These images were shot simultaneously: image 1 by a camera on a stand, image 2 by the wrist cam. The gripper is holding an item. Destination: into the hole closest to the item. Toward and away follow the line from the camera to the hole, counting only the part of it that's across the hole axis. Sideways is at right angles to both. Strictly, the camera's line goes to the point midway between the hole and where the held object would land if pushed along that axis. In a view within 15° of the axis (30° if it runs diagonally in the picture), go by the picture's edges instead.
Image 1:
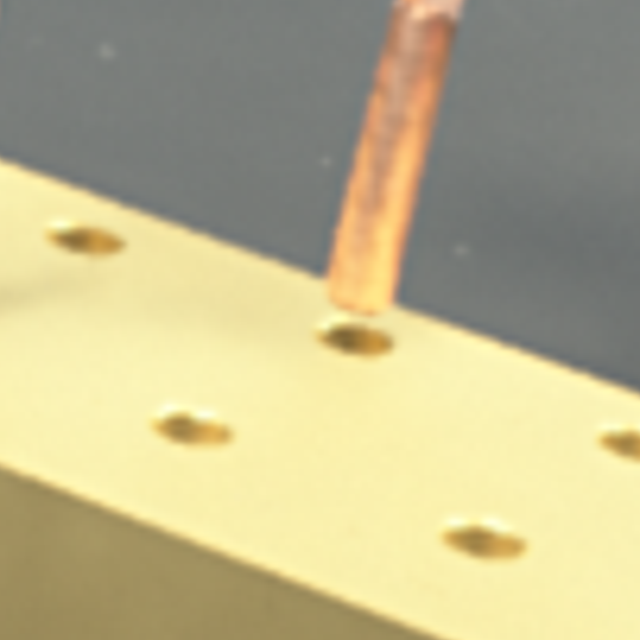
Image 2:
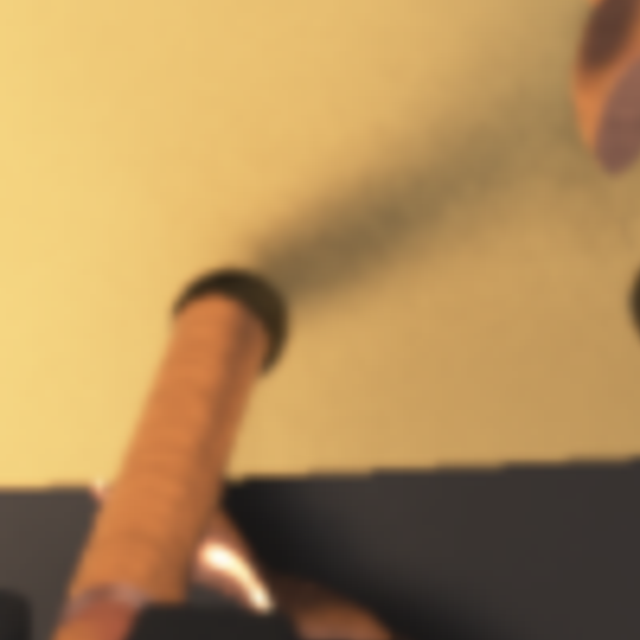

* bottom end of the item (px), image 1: (355, 305)
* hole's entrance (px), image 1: (354, 339)
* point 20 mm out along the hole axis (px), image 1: (390, 132)
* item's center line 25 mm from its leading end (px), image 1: (419, 40)
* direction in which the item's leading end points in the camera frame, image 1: [-0.21, 0.94, 0.26]
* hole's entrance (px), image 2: (229, 327)
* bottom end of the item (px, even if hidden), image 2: (220, 337)
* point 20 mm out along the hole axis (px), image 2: (163, 482)
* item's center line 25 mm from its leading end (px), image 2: (127, 598)
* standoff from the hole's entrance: 3.5 mm
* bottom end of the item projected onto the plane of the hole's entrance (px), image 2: (230, 313)
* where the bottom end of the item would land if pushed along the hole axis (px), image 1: (349, 341)
